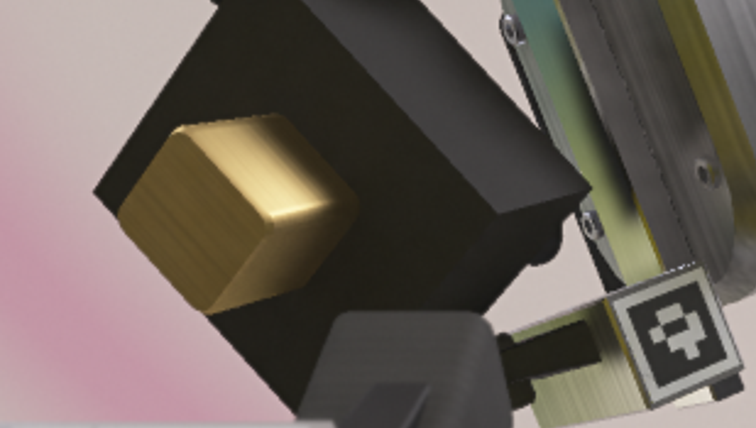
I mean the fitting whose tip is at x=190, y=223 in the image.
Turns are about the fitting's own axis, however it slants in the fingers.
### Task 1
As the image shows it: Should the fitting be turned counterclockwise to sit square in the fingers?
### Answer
No
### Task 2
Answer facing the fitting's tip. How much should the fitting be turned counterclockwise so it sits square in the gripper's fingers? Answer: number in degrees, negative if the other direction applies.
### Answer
-24
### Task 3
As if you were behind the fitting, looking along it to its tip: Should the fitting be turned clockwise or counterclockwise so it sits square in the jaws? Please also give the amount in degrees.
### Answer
Counterclockwise, 24°
